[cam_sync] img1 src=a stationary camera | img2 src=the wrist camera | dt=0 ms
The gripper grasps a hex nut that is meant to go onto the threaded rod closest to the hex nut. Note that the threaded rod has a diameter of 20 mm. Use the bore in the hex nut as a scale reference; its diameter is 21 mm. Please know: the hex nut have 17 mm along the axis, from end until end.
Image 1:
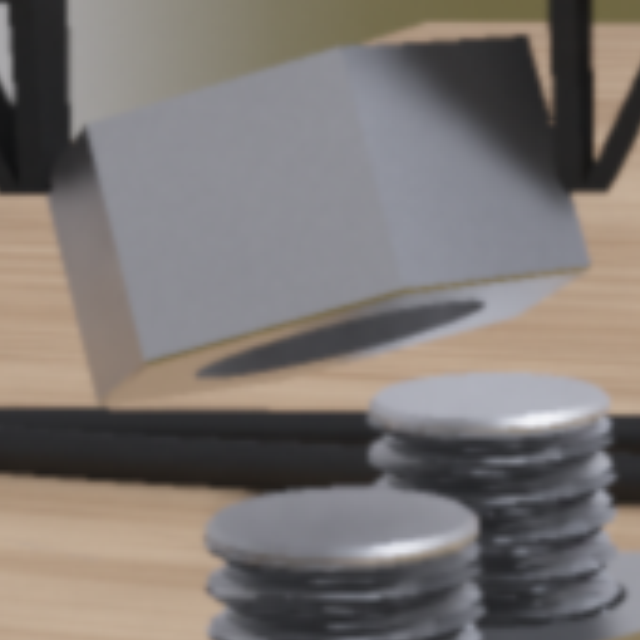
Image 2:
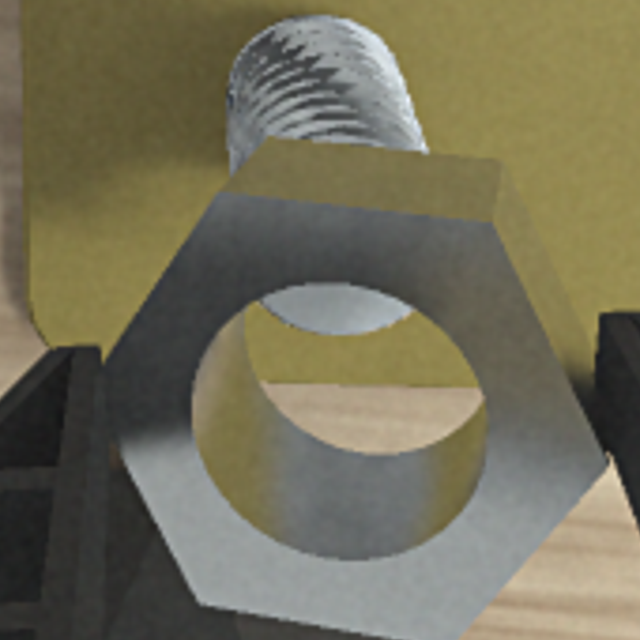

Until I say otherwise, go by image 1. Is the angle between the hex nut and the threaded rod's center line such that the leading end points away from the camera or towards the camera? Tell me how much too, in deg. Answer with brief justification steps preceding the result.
If it were straight, the hex nut would be seen about 79° from end-on
It's seen about 96° from end-on
Its back end leans 96 - 79 = 17° away from the camera, so its leading end points towards the camera
=> 17 degrees towards

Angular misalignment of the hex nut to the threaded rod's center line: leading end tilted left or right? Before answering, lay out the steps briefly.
Leading end at (339, 340)
10 mm back along its center line: (304, 203)
If it were straight, that would be at (334, 199)
The difference has a component of 30.4 px left
At about 14.34 px/mm, that's 30.4 / 14.34 = 2.1 mm
Its back end leans asin(2.1 / 10) = 12° that way, so its leading end points right
=> Right

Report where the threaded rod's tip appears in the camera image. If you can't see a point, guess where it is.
(340, 517)

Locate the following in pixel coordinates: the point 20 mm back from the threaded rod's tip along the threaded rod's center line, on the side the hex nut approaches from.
(330, 236)

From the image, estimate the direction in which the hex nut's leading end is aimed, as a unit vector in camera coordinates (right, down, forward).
[0.22, 0.95, -0.21]

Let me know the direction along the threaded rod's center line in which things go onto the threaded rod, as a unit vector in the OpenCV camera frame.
[0.05, 0.99, 0.11]

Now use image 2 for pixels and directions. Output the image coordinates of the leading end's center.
(369, 336)

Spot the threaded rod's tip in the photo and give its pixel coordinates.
(346, 252)

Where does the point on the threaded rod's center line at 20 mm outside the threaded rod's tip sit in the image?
(376, 393)

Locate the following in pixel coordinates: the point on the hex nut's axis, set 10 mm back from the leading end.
(351, 385)

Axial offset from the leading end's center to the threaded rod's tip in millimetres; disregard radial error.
12.7 mm

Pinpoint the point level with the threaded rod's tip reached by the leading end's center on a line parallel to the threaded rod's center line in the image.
(351, 252)

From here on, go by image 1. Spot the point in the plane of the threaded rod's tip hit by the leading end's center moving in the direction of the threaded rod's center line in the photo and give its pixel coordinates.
(346, 517)

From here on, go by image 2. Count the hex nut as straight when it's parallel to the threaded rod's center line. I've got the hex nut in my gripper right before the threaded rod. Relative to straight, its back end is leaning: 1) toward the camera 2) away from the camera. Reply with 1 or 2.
1
